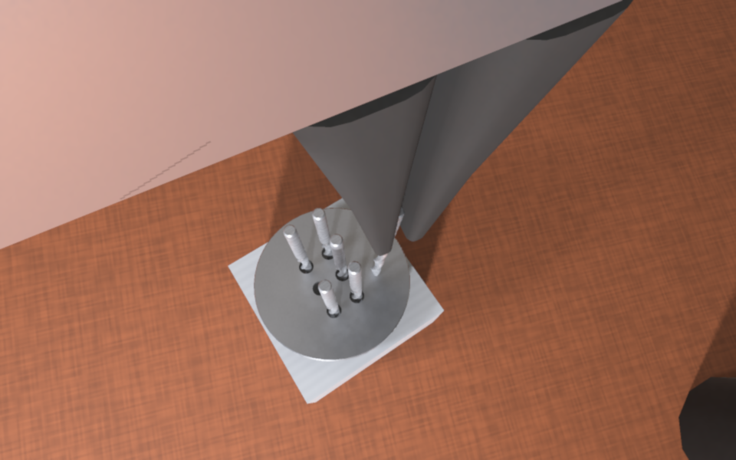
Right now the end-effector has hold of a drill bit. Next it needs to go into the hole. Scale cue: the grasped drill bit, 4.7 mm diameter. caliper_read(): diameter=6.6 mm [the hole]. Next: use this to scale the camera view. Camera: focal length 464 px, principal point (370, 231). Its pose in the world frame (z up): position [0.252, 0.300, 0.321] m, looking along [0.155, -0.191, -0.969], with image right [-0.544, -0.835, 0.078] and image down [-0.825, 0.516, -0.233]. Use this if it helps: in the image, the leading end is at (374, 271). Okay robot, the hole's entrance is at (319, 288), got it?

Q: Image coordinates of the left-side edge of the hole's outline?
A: (312, 288)

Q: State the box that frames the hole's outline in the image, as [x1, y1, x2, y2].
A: [312, 281, 327, 295]

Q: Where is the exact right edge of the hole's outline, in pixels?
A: (327, 288)

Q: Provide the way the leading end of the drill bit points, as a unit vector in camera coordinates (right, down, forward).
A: [-0.10, 0.38, 0.92]

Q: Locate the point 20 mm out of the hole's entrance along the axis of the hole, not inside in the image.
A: (315, 277)

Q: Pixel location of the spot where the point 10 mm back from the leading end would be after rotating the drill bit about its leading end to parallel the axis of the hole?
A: (375, 265)

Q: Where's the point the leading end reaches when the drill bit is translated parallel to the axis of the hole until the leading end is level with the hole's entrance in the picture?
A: (374, 271)

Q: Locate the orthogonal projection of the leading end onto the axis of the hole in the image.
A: (319, 288)

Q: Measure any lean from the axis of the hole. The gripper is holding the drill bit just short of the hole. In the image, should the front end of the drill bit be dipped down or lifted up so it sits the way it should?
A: up

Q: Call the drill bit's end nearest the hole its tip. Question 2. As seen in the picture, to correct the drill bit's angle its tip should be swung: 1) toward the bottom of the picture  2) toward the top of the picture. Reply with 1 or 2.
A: 2

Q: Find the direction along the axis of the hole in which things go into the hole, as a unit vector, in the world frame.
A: [-0.12, 0.00, -0.99]

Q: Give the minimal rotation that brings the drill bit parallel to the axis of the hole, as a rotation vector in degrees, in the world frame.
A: [-6, 1, 1]

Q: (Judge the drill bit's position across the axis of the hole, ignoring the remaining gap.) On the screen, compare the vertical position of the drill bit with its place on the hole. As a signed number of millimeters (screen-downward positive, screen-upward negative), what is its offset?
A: -7.7 mm

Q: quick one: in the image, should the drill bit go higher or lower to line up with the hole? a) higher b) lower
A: b

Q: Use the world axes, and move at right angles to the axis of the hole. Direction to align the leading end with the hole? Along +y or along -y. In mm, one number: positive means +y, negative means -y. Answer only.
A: 24.6

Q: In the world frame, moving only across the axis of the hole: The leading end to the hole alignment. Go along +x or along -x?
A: +x

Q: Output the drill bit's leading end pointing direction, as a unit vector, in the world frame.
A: [-0.11, 0.11, -0.99]

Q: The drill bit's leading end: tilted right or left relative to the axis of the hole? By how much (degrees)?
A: 5.3 degrees left

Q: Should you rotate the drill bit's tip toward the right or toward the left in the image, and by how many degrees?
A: Toward the right, 5.3°

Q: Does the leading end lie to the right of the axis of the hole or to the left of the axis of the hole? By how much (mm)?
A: 24.4 mm right

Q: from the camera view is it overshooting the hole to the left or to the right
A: to the right
